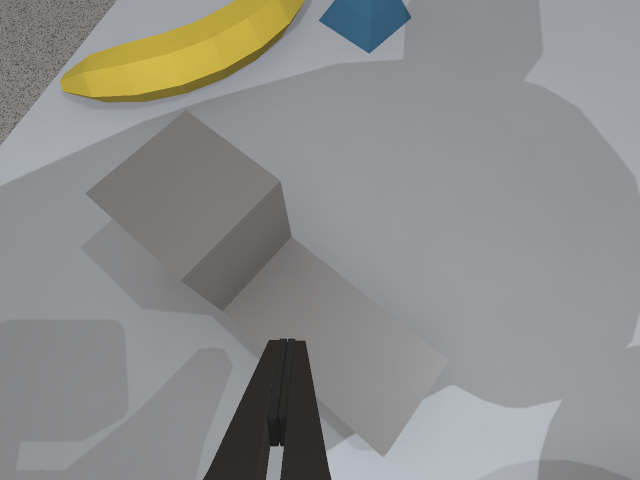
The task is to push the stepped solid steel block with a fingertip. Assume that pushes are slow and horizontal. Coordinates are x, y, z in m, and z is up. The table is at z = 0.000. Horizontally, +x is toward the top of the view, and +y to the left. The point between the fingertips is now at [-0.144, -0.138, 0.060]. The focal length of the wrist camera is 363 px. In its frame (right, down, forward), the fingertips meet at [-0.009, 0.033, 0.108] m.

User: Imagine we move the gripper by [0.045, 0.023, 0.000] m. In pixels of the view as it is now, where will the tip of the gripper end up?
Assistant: [224, 216]

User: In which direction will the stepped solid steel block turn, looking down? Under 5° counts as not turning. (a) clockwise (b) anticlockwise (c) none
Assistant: c
